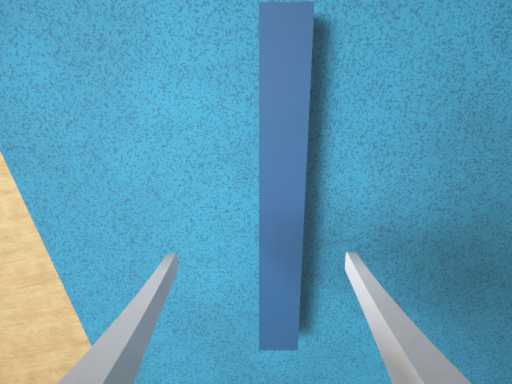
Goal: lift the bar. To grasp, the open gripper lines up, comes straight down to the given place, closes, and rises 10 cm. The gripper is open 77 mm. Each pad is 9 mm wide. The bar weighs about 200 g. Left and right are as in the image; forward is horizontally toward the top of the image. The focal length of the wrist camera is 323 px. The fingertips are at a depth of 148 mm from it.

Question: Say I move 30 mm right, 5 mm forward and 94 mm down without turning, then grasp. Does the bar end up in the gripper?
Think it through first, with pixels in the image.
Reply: Open fingertips: (249, 186) and (355, 185)
Their height above the table: 13 mm
Way in: clear.
The fingers overlap it by 15 mm from their tips.
Width at the pads: 31 mm
Once gripped, the pads press on it head-on.
Weight: about 200 g
Center of mass: (280, 200), 11 mm horizontally from the middle of where it's gripped
The pads can hold that.
Answer: Yes

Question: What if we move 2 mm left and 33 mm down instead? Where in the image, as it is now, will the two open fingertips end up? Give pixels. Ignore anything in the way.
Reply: (188, 229) and (327, 228)

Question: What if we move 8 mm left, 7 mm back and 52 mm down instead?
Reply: (186, 226) and (310, 226)
